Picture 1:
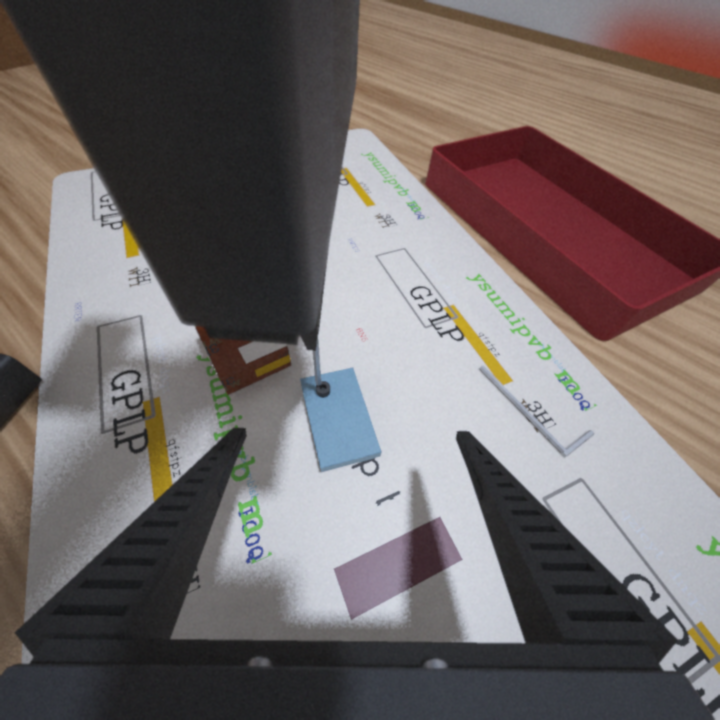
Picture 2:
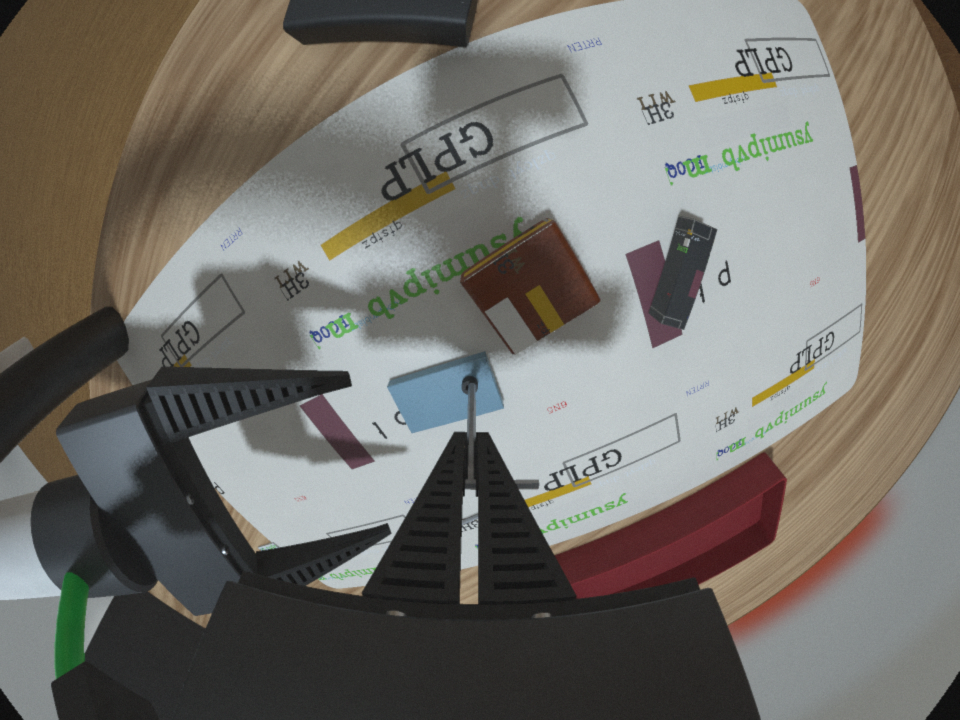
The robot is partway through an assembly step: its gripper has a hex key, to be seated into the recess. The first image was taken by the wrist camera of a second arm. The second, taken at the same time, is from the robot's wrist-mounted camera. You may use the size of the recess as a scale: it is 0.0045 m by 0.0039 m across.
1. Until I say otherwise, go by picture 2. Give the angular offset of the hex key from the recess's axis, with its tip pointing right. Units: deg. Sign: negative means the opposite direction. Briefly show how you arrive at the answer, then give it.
Tip at (472, 385)
50 mm back along its center line: (471, 448)
If it were straight, that would be at (470, 448)
The difference has a component of 0.2 px right
At about 2.49 px/mm, that's 0.2 / 2.49 = 0.1 mm
Its tail end leans asin(0.1 / 50) = 0° that way
=> 0
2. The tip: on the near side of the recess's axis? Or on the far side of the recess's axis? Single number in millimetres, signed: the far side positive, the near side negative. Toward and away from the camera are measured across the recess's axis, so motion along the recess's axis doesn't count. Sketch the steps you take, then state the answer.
Picture 2: tip at (472, 385), recess at (469, 388)
Picture 1: tip at (318, 382), recess at (323, 387)
Let g be the gap along the axis, d the offset away from picture 2's camera, and s the offset to the right in picture 2
s ≈ 1.2 mm
In picture 2 it looks -1.3 mm out along the axis: 0.51 g + 0.86 d - 0.01 s = -1.3
In picture 1 it looks -2.6 mm across the axis (right is positive): 0.98 d + 0.18 s = -2.6
Solving: g = 2.3 mm, d = -2.9 mm
=> -2.9
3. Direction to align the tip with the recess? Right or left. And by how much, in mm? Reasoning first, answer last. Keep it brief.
Tip at (472, 385), recess at (469, 388)
Gap along the axis ≈ 2.2 mm
Pushed straight in, it lands at (472, 383)
Its miss has a component of 2.3 px right
Scale that way ≈ 1.9 px/mm
Offset = 2.3 / 1.9 = 1.2 mm
=> Left, 1.2 mm
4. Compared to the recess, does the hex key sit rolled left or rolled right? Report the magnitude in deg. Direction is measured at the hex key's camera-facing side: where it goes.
Hard to tell from this view: probably between 9 degrees left and 27 degrees right. A closer look or another angle would help.
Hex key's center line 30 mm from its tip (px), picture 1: (316, 353)
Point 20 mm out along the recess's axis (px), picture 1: (322, 368)
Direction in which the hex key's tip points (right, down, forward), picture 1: [-0.04, 0.56, 0.83]
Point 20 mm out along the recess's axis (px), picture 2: (469, 409)
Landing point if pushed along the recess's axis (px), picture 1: (318, 384)
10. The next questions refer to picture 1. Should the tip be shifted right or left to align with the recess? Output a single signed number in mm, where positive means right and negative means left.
2.5
